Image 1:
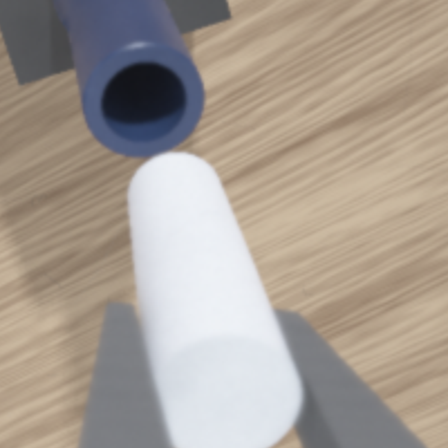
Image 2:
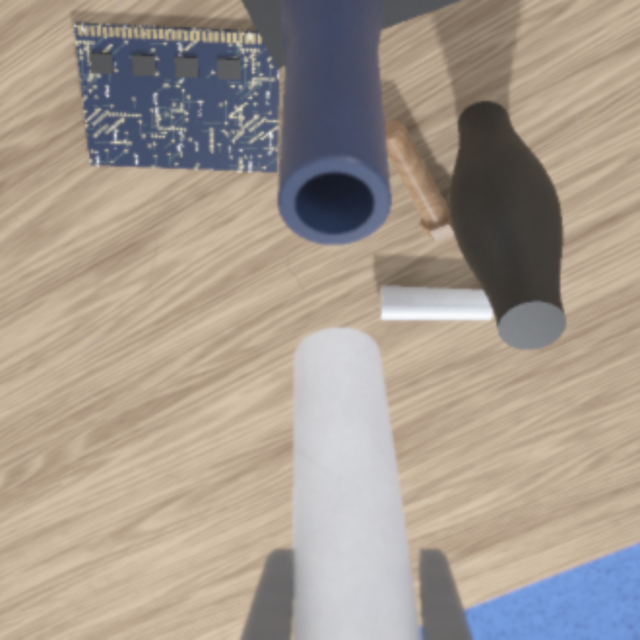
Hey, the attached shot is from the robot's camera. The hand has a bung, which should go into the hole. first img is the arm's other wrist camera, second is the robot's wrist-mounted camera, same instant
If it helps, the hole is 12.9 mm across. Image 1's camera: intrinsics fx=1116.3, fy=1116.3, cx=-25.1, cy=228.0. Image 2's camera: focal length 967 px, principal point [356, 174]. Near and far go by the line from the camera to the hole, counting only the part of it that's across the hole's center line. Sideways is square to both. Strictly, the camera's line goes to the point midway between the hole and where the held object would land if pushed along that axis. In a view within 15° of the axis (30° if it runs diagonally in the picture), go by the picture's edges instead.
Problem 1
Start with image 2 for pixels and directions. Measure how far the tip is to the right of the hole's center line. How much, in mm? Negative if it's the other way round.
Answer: 0
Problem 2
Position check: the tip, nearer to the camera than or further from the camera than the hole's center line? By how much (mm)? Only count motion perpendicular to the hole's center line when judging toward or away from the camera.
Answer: 0 mm
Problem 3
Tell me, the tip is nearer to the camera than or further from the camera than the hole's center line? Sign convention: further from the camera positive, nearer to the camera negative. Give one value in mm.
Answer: 0
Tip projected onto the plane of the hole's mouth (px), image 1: [143, 102]
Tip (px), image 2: [337, 357]
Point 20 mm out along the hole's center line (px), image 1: [161, 155]
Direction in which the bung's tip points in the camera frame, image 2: [-0.07, -0.61, 0.79]
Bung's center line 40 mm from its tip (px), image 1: [218, 375]
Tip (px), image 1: [174, 196]
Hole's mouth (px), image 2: [334, 203]
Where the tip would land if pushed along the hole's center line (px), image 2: [334, 203]
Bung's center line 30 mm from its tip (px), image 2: [352, 569]
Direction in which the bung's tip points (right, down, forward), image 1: [0.06, -0.43, 0.90]
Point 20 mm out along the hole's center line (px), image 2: [336, 291]
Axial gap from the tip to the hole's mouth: 33 mm
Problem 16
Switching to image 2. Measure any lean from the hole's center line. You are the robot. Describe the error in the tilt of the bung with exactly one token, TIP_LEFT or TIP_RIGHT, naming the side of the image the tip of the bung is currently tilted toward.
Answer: TIP_LEFT
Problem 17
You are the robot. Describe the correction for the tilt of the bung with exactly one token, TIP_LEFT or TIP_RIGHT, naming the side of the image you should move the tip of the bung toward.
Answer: TIP_RIGHT
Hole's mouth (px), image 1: [143, 102]
